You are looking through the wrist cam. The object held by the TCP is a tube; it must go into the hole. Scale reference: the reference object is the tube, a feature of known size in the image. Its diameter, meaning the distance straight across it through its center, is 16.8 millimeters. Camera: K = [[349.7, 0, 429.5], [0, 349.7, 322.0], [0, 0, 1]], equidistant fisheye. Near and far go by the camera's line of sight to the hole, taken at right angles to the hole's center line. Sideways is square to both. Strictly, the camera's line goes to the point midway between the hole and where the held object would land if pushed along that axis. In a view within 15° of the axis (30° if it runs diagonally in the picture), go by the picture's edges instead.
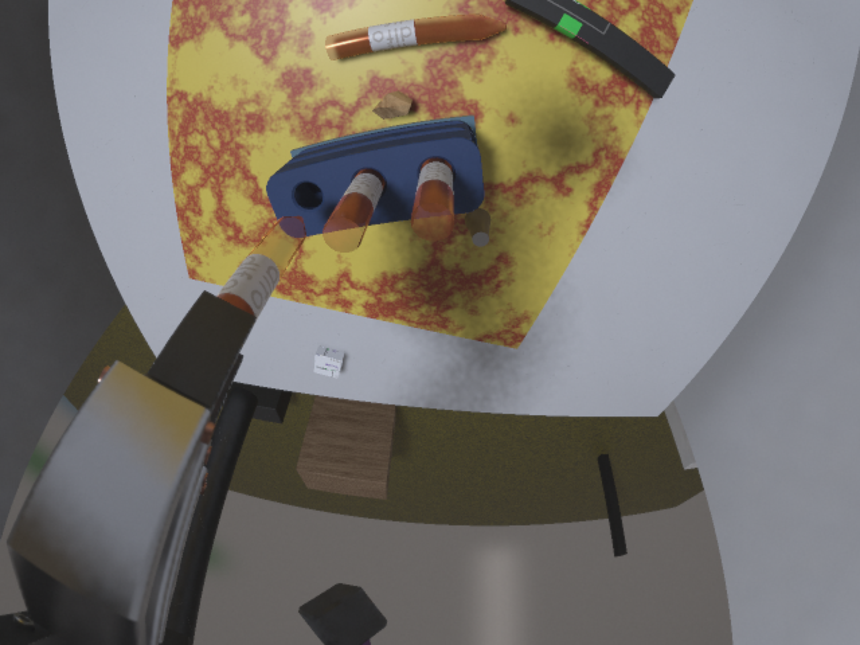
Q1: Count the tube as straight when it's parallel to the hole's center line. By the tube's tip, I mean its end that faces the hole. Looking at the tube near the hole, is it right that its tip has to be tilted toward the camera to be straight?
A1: Yes
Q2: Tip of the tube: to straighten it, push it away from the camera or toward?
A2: Toward
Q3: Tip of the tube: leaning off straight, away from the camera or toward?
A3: Away
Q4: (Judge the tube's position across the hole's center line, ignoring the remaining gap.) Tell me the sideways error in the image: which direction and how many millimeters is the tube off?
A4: Right, 4 mm
